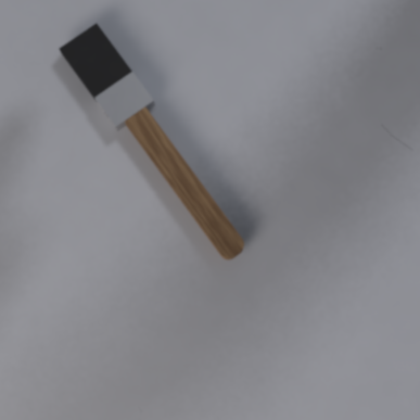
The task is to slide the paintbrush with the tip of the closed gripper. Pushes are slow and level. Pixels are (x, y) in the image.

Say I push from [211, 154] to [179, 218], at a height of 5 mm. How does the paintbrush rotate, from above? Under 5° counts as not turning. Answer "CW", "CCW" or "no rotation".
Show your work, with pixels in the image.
In the image, it goes mostly down.
The center of mass is at [145, 129].
The push's line passes right of the center of mass.
Pushing down, right of the center of mass, turns it clockwise.
Answer: CW
